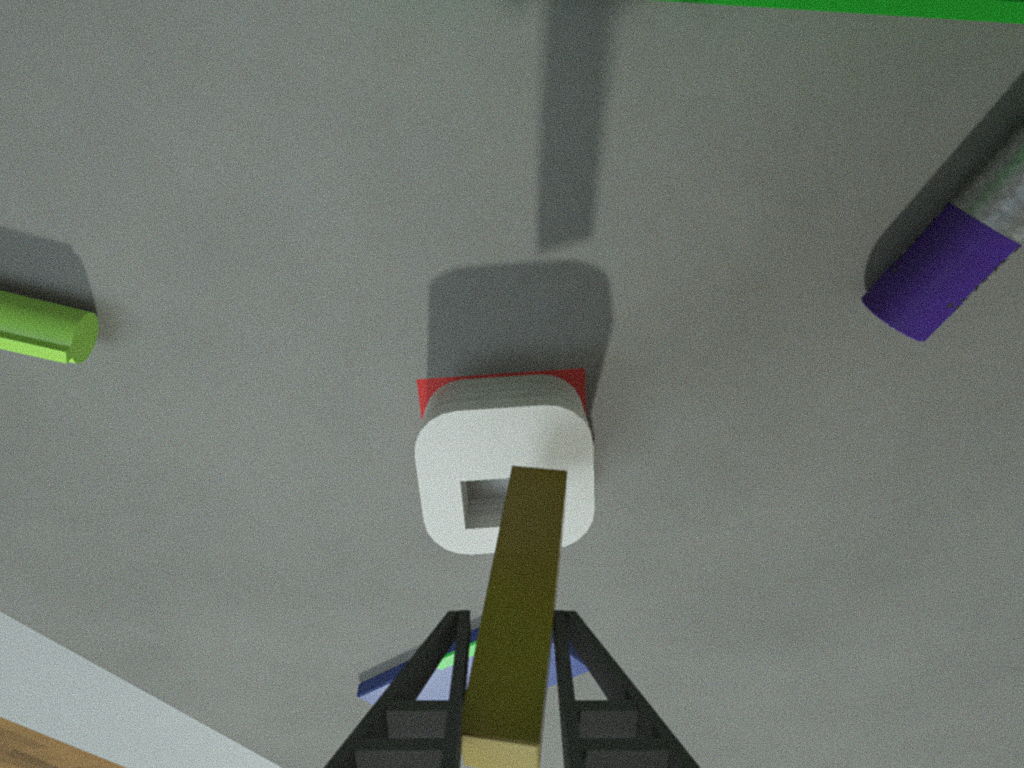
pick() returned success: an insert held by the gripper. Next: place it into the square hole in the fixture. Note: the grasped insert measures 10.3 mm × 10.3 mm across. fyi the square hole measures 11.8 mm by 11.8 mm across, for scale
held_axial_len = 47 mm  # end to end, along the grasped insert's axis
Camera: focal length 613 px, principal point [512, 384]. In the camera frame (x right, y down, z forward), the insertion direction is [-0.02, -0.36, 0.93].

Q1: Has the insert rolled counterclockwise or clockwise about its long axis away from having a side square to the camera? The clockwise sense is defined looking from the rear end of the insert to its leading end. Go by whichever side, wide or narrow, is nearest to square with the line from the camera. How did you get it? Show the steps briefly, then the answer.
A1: Across its leading end, its midline runs from [512, 483] to [566, 488]
Square to the camera, that would run from [512, 481] to [566, 489]
So it's rolled about 5° counterclockwise
Answer: counterclockwise
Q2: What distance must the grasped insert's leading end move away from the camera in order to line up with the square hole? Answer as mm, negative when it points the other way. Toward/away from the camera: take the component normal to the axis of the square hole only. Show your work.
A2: Leading end at [539, 485], square hole at [490, 503]
Gap along the axis ≈ 9.8 mm
Pushed straight in, it lands at [536, 461]
Its miss has a component of 41.1 px closer to the camera
Scale that way ≈ 4.22 px/mm
Offset = 41.1 / 4.22 = 9.7 mm
Answer: 9.7
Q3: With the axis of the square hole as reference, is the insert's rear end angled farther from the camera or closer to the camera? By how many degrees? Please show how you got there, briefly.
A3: If it were straight, the insert would be seen about 31° from end-on
It's seen about 48° from end-on
Its rear end leans 48 - 31 = 17° farther from the camera, so its leading end points closer to the camera
Answer: 17° farther
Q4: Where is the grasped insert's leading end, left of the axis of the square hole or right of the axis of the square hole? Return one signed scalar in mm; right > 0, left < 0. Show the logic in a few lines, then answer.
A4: Leading end at [539, 485], square hole at [490, 503]
Gap along the axis ≈ 9.8 mm
Pushed straight in, it lands at [536, 461]
Its miss has a component of 47.8 px right
Scale that way ≈ 4.83 px/mm
Offset = 47.8 / 4.83 = 9.9 mm
Answer: 9.9
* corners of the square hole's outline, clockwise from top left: [459, 481], [516, 477], [520, 525], [465, 529]
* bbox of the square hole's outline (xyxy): [459, 477, 520, 529]
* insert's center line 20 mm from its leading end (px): [526, 576]
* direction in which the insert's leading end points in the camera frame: [0.14, -0.62, 0.77]
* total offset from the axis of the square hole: 13.9 mm
